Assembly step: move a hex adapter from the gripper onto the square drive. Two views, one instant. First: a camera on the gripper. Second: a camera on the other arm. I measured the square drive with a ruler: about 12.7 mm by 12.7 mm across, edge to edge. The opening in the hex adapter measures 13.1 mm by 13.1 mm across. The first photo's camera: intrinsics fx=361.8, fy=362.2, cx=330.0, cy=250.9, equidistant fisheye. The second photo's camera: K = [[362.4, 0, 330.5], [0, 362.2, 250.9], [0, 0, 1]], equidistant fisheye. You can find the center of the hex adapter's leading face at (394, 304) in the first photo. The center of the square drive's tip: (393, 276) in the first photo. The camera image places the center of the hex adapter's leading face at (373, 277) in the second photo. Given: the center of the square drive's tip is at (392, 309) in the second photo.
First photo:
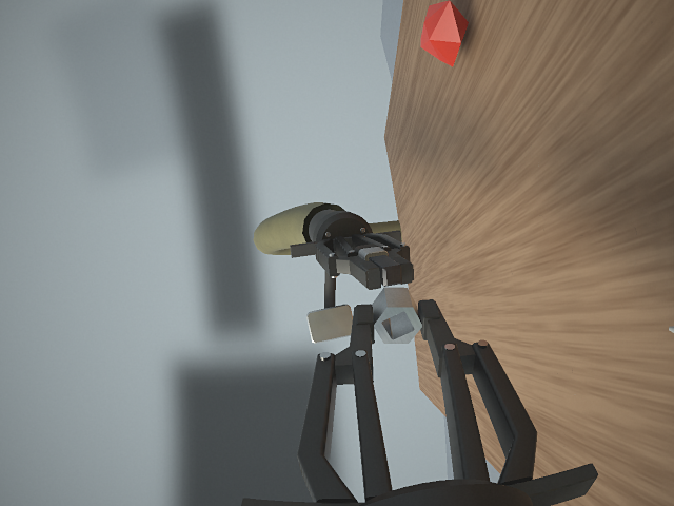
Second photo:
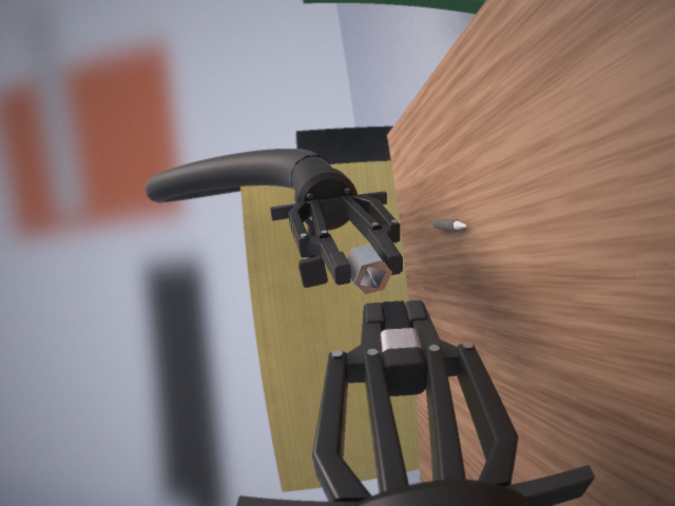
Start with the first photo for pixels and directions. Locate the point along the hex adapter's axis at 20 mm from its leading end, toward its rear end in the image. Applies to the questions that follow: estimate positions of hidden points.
(397, 323)

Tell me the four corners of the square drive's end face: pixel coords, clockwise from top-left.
(385, 269), (400, 266), (401, 282), (386, 285)

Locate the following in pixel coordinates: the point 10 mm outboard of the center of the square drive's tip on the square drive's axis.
(399, 280)

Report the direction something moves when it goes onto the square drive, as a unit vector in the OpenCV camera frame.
[-0.19, -0.20, 0.96]

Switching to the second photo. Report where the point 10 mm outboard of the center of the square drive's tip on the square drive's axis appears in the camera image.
(391, 301)

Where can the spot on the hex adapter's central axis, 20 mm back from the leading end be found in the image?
(363, 262)

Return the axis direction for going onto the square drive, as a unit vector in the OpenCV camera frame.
[-0.06, 0.36, -0.93]

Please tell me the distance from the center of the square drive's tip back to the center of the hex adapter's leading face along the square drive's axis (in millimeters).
25.4 mm

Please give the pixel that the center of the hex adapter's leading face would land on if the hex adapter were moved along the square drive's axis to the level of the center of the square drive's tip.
(375, 297)

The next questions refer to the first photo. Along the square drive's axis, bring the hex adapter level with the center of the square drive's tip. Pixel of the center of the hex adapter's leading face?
(379, 291)

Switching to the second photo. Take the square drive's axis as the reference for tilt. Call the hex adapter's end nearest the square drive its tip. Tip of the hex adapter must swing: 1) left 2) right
1

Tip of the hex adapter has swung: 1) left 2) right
2

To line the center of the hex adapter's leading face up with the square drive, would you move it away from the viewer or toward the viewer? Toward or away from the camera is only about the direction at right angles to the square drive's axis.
Away

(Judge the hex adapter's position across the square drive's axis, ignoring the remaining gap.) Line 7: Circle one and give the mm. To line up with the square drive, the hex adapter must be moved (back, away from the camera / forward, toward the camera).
Back, away from the camera, 9.2 mm

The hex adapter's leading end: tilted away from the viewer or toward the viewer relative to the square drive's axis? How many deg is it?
Away, 10°

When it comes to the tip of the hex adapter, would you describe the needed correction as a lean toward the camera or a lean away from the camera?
Toward

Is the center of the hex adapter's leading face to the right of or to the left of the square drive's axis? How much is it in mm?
Left, 8.6 mm

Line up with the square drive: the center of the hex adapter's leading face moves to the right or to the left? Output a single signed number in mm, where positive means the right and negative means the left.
8.6

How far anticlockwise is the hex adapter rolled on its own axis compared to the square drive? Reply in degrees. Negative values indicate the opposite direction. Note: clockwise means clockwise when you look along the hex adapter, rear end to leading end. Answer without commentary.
25

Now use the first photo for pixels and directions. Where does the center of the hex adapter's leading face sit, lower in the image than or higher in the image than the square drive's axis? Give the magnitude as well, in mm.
Lower, 9.2 mm

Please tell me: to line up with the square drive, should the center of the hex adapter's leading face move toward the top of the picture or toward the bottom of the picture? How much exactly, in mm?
Up, 9.2 mm

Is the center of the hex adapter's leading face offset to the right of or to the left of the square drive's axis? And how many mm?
Left, 8.7 mm

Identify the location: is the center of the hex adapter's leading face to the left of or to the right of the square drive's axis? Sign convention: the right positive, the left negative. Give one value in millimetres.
-8.7
